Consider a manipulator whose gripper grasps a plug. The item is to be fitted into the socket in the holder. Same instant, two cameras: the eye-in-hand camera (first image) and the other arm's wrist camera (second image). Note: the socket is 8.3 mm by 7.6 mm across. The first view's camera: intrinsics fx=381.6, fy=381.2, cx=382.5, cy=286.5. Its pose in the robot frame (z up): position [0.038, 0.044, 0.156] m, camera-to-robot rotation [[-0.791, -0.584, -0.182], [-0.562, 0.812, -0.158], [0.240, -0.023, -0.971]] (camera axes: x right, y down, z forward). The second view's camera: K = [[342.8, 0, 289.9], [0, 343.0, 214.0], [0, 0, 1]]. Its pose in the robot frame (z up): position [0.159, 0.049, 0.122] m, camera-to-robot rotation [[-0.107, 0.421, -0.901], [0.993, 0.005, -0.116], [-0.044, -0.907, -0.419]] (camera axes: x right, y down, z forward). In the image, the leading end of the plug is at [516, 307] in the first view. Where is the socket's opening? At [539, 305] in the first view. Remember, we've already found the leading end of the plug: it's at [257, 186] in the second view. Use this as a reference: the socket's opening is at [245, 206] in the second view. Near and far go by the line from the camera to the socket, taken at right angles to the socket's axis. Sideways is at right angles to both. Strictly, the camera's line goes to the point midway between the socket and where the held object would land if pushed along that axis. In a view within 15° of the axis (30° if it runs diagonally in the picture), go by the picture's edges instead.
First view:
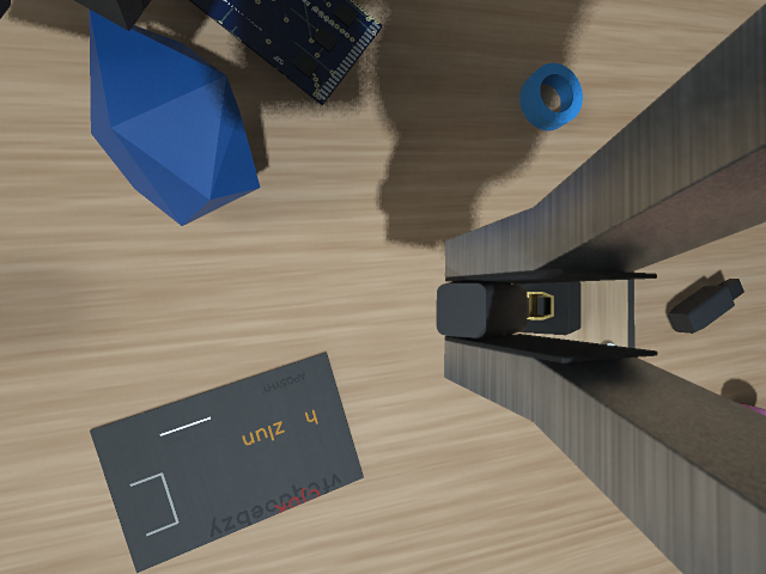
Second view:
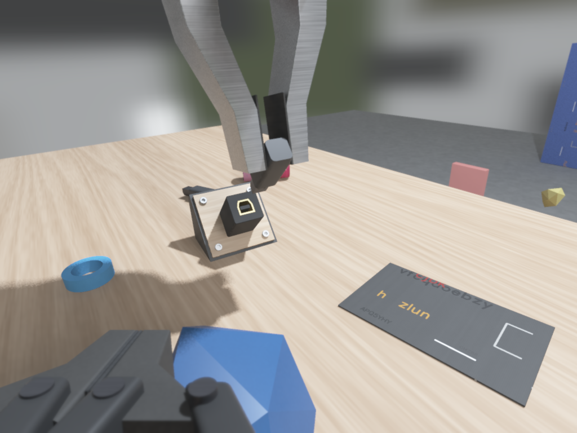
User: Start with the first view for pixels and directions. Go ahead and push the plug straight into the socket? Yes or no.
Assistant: Yes. It's lined up and straight, so slide it straight in.

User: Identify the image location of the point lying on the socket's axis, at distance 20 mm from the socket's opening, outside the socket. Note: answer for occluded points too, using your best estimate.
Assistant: [525, 306]

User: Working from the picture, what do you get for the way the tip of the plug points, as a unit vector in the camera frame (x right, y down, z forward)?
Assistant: [0.57, 0.03, 0.82]

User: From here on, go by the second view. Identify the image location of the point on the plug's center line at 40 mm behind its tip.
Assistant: [278, 150]

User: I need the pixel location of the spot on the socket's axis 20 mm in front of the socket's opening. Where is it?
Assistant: [252, 194]

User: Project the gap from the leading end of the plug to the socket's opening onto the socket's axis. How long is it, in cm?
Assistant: 3.05 cm

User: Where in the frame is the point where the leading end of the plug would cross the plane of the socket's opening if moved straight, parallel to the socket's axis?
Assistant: [245, 206]

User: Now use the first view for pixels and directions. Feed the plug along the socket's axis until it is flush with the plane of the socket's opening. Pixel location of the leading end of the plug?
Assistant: [540, 305]

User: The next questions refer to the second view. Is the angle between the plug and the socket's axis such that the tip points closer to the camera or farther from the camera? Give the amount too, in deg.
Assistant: 0 degrees
